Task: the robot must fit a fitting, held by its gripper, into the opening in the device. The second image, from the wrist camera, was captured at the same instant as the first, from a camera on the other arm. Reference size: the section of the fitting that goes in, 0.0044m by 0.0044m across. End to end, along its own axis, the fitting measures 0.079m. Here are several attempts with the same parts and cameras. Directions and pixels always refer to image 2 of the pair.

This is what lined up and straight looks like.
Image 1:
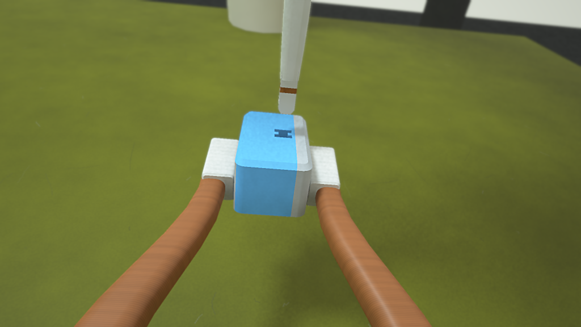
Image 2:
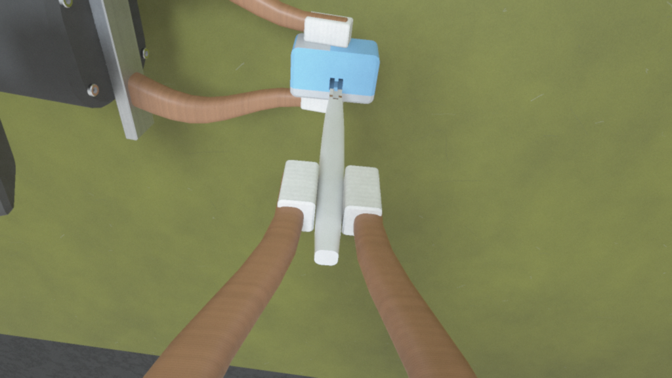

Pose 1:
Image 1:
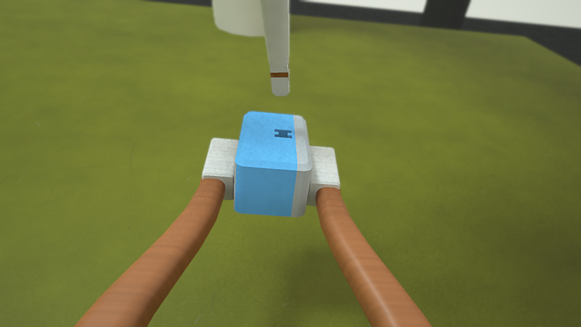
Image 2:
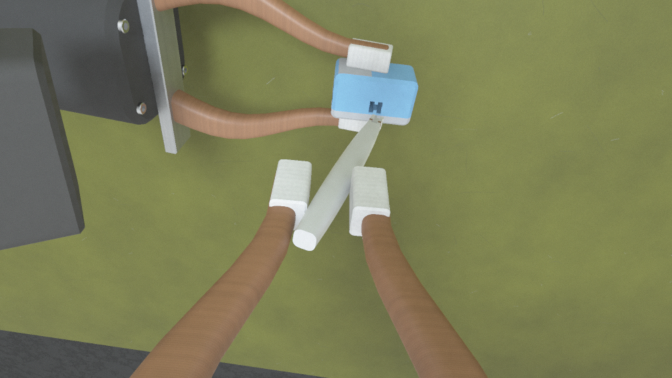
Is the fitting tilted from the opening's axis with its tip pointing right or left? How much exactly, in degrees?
right, 13°
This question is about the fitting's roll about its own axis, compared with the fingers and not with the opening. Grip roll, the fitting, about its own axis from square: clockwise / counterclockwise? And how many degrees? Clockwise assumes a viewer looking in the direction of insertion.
clockwise, 6°
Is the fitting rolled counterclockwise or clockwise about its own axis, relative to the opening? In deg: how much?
clockwise, 4°
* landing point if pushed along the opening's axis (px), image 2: (376, 103)
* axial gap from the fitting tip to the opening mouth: 12.0 mm

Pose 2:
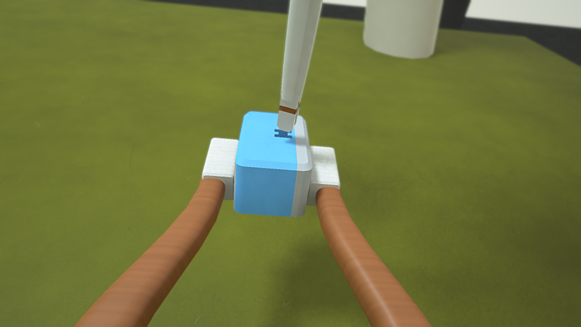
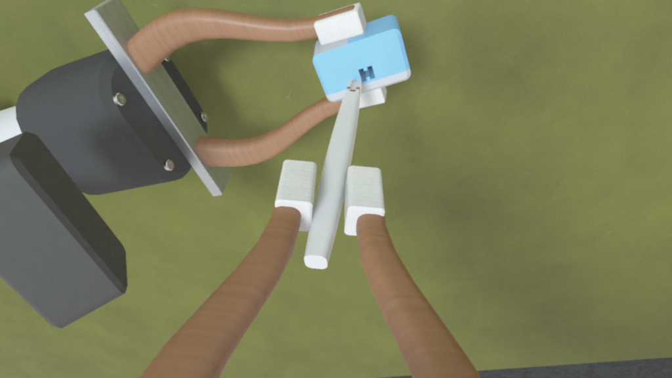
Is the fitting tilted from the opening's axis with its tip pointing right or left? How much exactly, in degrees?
right, 7°
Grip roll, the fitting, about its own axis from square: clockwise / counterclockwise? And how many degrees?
counterclockwise, 9°
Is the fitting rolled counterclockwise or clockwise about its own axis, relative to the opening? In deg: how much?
clockwise, 17°
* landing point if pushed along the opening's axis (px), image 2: (355, 78)
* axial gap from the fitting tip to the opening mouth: 3.7 mm

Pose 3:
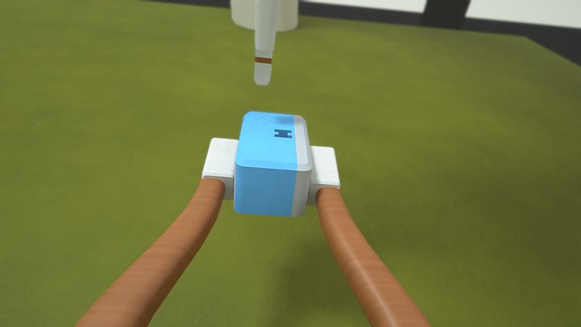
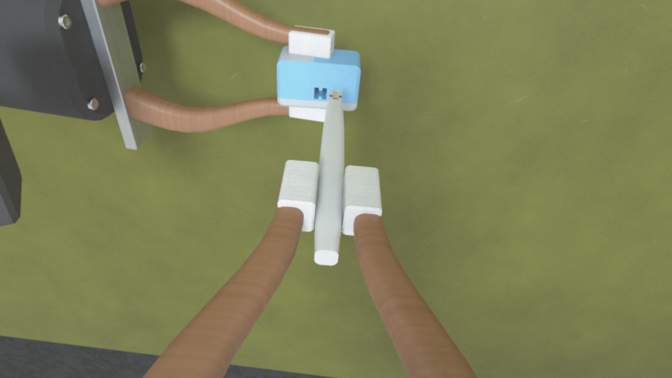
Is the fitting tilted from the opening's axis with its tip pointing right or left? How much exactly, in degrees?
0°
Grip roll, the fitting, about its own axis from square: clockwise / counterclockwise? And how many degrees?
0°
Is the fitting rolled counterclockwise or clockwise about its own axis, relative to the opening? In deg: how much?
clockwise, 2°
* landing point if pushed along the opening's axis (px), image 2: (336, 78)
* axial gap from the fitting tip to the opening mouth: 12.1 mm
